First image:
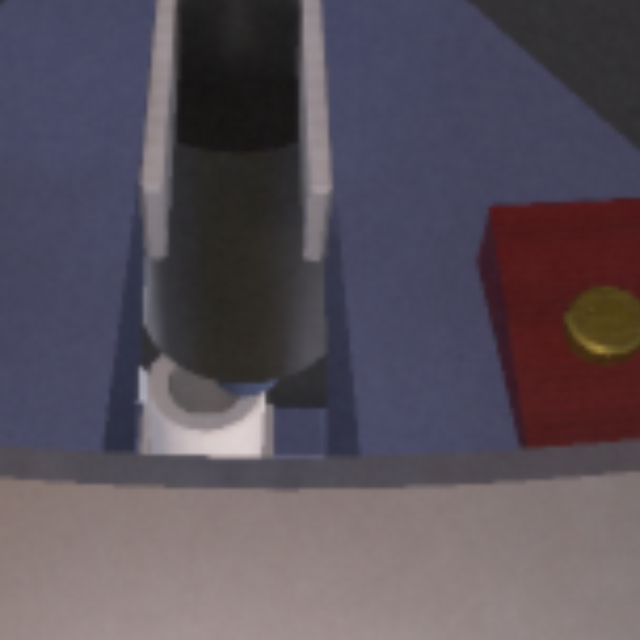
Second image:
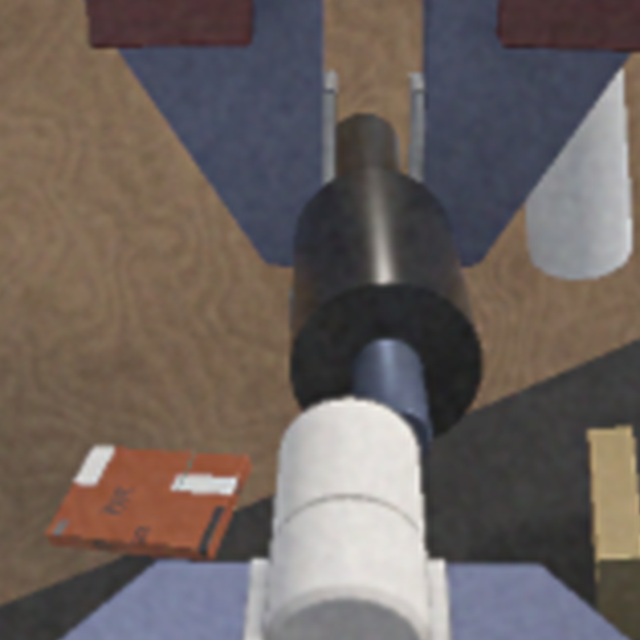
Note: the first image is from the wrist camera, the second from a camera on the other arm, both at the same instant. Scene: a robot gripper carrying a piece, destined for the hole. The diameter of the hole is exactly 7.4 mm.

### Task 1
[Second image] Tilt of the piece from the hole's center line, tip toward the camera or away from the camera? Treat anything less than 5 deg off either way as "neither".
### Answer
neither
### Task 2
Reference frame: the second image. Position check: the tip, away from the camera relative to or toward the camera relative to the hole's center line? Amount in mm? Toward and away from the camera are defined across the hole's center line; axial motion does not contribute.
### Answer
away, 0.3 mm
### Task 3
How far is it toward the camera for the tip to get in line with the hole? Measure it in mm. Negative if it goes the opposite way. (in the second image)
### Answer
0.3
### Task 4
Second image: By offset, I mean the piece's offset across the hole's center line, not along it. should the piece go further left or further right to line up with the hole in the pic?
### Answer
further left
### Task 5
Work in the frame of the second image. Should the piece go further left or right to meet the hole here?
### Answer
left
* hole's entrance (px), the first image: (205, 384)
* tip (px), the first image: (246, 370)
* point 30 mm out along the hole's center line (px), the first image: (203, 195)
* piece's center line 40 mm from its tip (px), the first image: (240, 81)
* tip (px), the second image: (393, 440)
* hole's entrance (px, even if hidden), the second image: (348, 455)
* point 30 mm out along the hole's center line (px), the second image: (350, 292)
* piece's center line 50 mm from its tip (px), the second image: (370, 217)
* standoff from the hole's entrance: 2.5 mm
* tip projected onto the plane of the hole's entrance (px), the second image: (394, 457)
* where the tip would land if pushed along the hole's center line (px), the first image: (245, 383)
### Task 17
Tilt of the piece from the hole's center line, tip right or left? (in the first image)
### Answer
right
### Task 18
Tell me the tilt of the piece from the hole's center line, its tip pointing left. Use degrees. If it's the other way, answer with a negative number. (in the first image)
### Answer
-2
